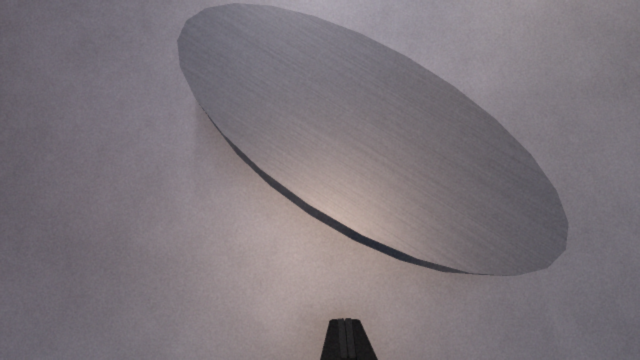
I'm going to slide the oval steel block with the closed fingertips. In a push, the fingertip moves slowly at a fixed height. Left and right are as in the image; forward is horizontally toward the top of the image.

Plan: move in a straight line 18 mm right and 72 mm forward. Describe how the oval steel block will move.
It slides, and turns counterclockwise by about 20° (seen from above).

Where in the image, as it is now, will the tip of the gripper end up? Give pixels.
(384, 134)

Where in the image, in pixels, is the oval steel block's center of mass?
(356, 138)

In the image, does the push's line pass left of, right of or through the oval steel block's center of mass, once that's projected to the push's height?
Right of it
